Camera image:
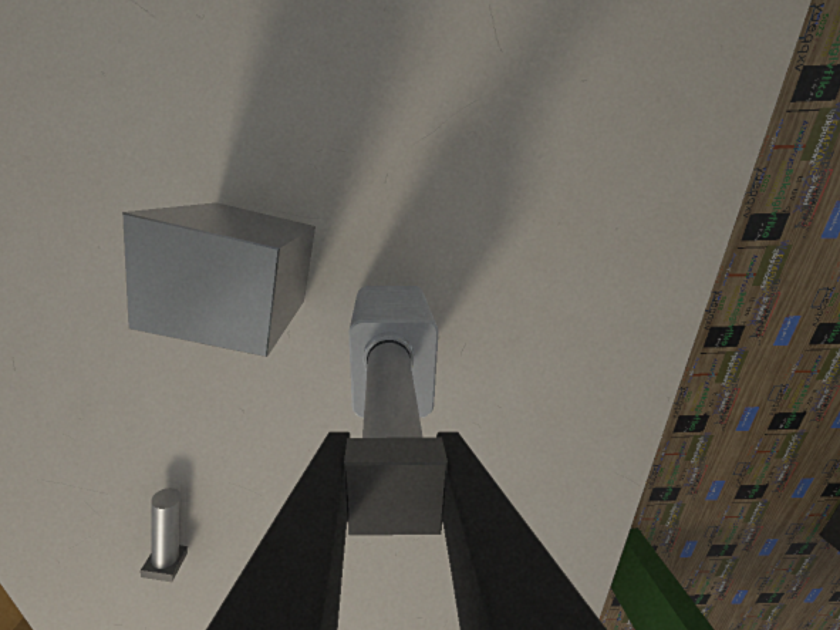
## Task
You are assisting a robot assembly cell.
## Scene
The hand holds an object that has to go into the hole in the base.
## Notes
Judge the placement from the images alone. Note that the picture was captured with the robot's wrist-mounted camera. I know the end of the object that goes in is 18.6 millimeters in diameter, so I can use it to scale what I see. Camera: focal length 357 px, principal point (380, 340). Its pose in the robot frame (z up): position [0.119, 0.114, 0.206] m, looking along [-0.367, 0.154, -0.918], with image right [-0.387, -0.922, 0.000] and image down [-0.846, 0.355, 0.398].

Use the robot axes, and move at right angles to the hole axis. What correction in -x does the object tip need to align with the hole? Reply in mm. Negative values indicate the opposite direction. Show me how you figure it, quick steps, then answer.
Move right ≈ 0.0 mm, along [-0.34, -0.94, 0.00]
Move away from the camera ≈ -0.2 mm, along [-0.94, 0.34, 0.00]
x: 0.0 × -0.34 + -0.2 × -0.94 = 0.2 mm
So: -0.2
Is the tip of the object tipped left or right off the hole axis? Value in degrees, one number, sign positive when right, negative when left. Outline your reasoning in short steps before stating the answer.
Tip at (388, 362)
50 mm back along its center line: (392, 435)
If it were straight, that would be at (392, 435)
The difference has a component of 0.1 px right
At about 3.22 px/mm, that's 0.1 / 3.22 = 0.0 mm
Its rear end leans asin(0.0 / 50) = 0° that way
So: 0
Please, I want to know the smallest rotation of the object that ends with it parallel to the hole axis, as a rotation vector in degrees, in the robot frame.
[0, 0, 0]
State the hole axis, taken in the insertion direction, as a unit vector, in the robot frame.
[0.00, 0.00, -1.00]
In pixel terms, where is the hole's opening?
(388, 360)
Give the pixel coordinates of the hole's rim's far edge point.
(389, 379)
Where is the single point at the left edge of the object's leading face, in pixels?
(367, 363)
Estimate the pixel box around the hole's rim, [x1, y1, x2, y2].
[366, 340, 410, 379]
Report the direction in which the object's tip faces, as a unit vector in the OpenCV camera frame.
[0.00, -0.40, 0.92]
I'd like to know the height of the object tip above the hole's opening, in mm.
1.5 mm
